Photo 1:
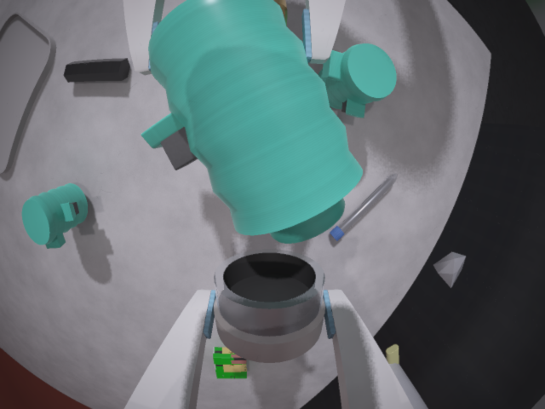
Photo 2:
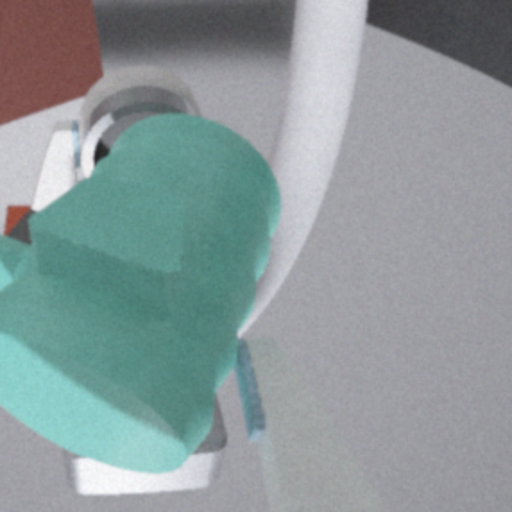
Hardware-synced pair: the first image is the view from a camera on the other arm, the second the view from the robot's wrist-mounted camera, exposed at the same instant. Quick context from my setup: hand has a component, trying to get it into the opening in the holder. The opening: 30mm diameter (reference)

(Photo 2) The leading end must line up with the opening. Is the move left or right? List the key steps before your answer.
Leading end at (202, 172), opening at (145, 159)
Gap along the axis ≈ 16.1 mm
Pushed straight in, it lands at (191, 139)
Its miss has a component of 49.5 px right
Scale that way ≈ 3.55 px/mm
Offset = 49.5 / 3.55 = 13.9 mm
Answer: left

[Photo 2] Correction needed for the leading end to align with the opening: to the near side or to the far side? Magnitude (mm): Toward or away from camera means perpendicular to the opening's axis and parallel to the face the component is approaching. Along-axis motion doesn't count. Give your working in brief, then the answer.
Photo 2: leading end at (202, 172), opening at (145, 159)
Photo 1: leading end at (308, 219), opening at (269, 273)
Let g be the gap along the axis, d the offset away from photo 2's camera, and s the offset to the right in photo 2
s ≈ 13.9 mm
In photo 2 it looks 5.5 mm out along the axis: 0.55 g + 0.83 d - 0.08 s = 5.5
In photo 1 it looks 17.0 mm out along the axis: 0.85 g - 0.51 d + 0.14 s = 17.0
Solving: g = 16.1 mm, d = -2.7 mm
Answer: far side, 2.7 mm
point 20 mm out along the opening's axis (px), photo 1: (269, 214)
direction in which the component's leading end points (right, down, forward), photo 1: [0.45, 0.85, 0.26]
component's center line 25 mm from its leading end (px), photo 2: (168, 237)
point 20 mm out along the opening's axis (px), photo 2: (151, 202)
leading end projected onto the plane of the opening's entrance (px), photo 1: (305, 263)

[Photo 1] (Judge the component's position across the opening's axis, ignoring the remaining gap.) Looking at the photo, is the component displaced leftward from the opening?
No

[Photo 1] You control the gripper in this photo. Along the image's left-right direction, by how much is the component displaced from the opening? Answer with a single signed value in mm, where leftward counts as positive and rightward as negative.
-12.1 mm
